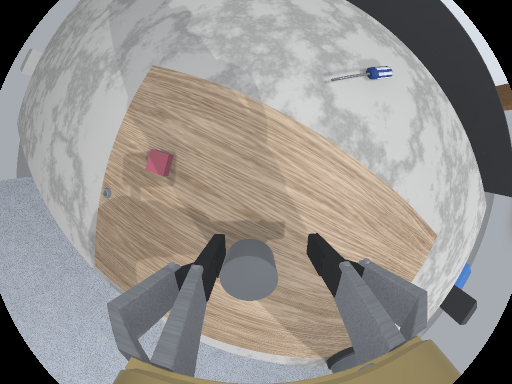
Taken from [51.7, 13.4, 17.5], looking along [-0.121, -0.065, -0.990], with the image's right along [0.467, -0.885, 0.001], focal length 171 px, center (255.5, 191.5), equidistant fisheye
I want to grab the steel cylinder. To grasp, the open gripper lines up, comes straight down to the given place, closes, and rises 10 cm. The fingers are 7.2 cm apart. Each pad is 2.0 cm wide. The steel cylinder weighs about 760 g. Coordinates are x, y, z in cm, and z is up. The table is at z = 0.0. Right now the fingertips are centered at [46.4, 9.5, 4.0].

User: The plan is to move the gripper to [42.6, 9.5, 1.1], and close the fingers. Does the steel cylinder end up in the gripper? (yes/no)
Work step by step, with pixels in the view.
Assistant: Open fingertips: [216, 259] and [281, 260]
Their height above the table: 1.1 cm
Way in: clear.
The fingers overlap it by 2.8 cm from their tips.
Width at the pads: 5.6 cm
Once gripped, the pads press on it head-on.
Weight: about 760 g
Center of mass: [249, 269], 0.6 cm horizontally from the middle of where it's gripped
The pads can hold that.
Answer: yes
